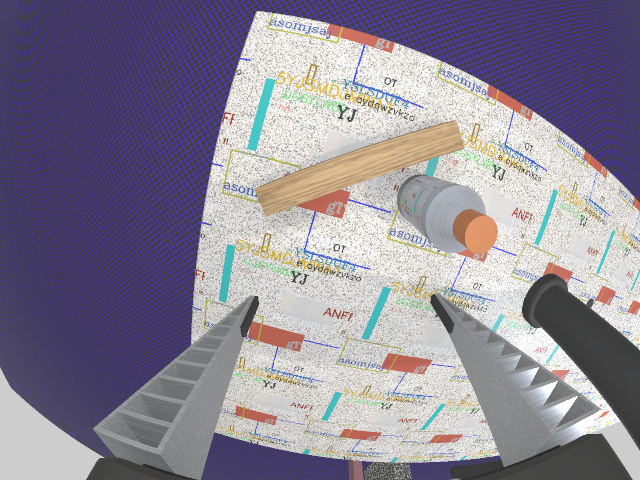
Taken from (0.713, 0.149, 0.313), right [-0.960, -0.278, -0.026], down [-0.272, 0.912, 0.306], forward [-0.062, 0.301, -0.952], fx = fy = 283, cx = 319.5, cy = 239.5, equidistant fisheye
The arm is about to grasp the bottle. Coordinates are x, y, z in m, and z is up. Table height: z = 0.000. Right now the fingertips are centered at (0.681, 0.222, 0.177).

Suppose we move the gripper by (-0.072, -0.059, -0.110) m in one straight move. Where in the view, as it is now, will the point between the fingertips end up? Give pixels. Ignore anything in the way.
(432, 202)

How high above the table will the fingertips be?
0.067 m

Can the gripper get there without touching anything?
No
